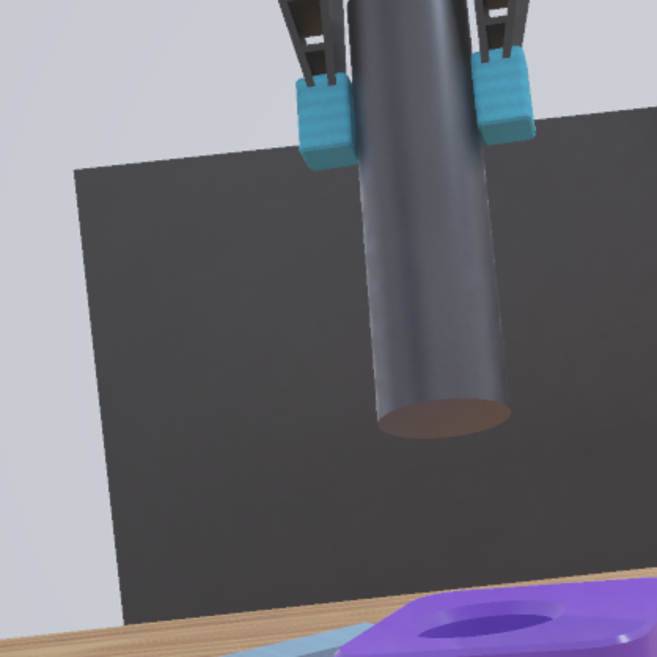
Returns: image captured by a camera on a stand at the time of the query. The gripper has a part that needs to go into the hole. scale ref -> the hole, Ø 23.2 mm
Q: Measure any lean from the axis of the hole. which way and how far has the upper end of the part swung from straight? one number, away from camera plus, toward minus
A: +20°
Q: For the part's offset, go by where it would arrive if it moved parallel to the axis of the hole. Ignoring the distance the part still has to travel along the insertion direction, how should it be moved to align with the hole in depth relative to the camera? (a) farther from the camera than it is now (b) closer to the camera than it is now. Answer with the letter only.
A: b
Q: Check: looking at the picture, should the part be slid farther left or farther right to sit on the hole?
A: Farther right
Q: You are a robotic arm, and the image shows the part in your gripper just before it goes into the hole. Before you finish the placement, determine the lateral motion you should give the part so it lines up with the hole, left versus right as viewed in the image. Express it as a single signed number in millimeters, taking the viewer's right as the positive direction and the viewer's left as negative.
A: +3 mm
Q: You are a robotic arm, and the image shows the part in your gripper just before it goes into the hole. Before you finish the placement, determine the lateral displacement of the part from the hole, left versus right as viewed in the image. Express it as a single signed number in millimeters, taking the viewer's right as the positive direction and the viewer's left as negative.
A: -3 mm
